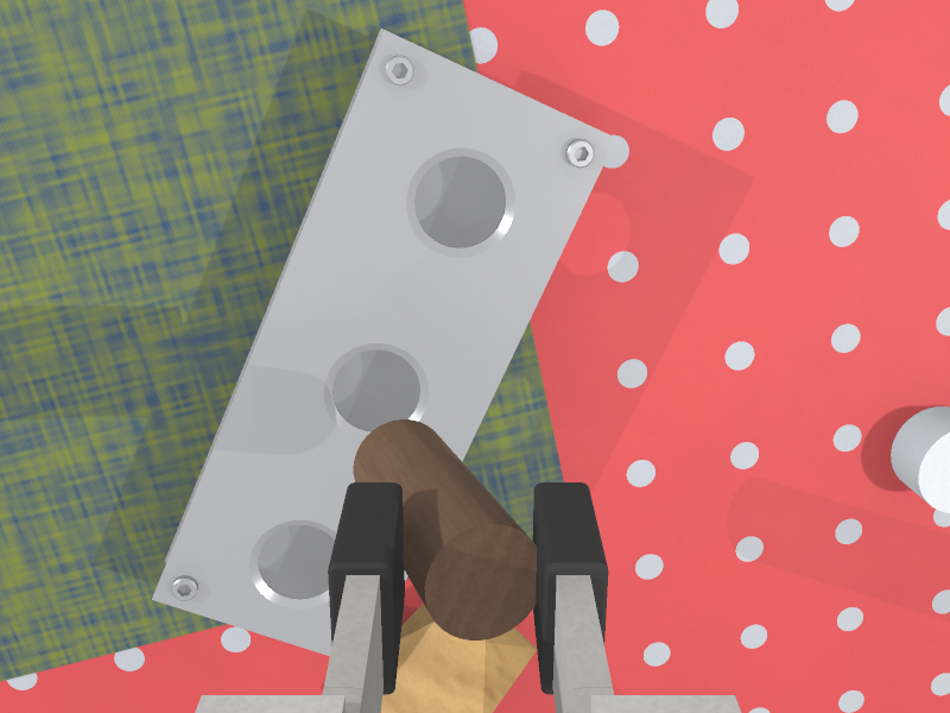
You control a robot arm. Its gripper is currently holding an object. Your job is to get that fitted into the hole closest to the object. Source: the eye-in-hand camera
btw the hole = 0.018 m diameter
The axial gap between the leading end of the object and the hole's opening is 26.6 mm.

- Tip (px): [400, 465]
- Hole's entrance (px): [376, 393]
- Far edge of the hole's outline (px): [380, 433]
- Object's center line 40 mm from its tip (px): [465, 555]
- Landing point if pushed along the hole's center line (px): [394, 413]
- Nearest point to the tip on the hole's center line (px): [380, 443]
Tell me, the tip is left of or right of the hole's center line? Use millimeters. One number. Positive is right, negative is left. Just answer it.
3
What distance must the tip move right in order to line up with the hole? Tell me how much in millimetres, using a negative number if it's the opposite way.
-3
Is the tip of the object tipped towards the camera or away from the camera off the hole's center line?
Away
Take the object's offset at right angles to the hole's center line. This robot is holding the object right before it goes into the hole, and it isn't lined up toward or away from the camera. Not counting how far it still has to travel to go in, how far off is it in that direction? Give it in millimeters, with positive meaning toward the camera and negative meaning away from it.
-5 mm
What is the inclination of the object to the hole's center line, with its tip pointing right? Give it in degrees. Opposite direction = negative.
-11
